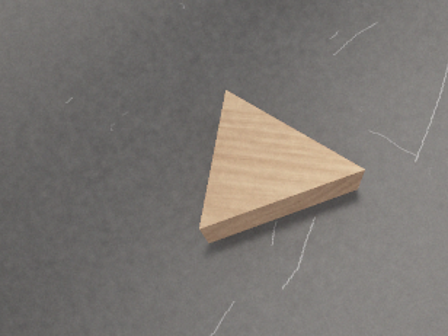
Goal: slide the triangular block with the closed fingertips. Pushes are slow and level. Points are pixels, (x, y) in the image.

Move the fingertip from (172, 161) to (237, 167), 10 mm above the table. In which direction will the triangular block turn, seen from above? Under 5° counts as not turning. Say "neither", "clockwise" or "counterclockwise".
neither
